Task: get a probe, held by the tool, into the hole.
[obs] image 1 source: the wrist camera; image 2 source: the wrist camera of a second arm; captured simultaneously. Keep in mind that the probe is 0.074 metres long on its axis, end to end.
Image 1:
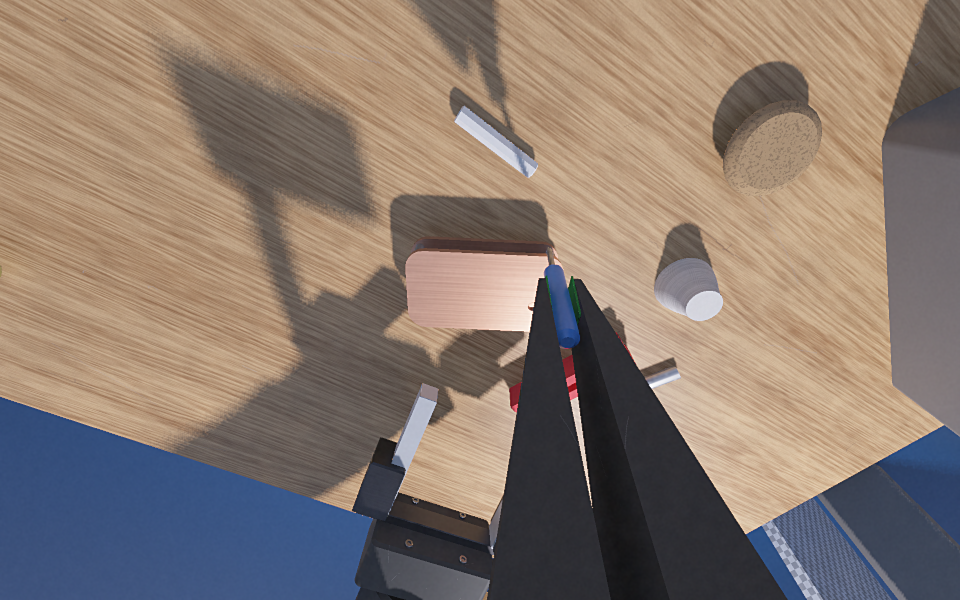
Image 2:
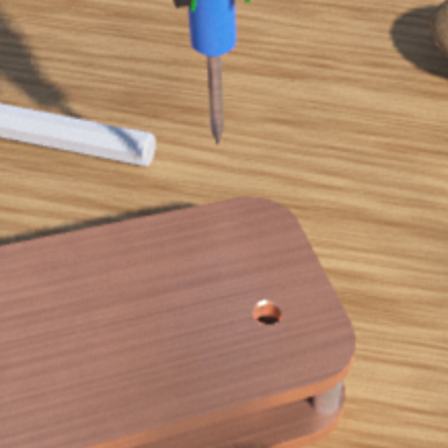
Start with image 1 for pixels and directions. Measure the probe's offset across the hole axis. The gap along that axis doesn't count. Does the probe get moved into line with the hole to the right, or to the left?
left
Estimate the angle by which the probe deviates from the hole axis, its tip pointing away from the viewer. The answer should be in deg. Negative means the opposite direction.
-1.0
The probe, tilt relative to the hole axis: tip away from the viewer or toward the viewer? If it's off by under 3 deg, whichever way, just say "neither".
neither
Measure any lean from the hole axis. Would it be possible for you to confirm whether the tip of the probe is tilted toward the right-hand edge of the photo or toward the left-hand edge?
It is tilted toward the right-hand edge.
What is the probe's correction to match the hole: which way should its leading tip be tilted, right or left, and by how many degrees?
Left, 3.5 degrees
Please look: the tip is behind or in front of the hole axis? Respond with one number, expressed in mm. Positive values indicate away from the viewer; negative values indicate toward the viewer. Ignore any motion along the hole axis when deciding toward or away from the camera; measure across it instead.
-36
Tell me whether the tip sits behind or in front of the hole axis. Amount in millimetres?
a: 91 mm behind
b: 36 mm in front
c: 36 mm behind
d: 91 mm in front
b
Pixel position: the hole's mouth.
[532, 306]
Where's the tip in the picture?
[548, 247]
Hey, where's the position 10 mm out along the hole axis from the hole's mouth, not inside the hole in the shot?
[534, 316]
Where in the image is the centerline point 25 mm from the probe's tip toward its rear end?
[553, 271]
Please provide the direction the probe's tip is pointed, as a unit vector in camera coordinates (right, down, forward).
[0.07, -0.54, 0.84]
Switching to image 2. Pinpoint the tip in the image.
[217, 144]
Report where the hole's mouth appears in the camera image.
[267, 312]
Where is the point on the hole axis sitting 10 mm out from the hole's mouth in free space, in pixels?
[270, 277]
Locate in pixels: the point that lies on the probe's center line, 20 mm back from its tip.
[214, 68]
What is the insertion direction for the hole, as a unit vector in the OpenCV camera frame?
[-0.06, 0.72, 0.69]
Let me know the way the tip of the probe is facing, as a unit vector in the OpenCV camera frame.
[-0.03, 0.68, 0.73]
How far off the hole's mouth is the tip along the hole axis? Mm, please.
8 mm
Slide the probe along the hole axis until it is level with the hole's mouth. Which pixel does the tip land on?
[217, 172]
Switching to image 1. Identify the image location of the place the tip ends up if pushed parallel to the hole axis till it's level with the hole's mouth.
[546, 241]
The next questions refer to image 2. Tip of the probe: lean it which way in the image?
Left
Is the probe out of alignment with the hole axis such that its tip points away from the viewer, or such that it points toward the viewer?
away
